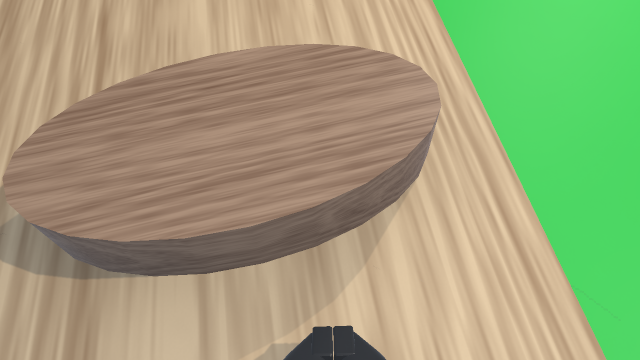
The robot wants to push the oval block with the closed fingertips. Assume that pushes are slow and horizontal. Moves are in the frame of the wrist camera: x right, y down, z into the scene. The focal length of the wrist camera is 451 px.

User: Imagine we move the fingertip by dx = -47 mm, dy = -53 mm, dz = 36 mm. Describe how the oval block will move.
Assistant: It slides, and turns clockwise by about 25° (seen from above).

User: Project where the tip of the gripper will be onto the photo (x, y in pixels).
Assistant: [210, 173]
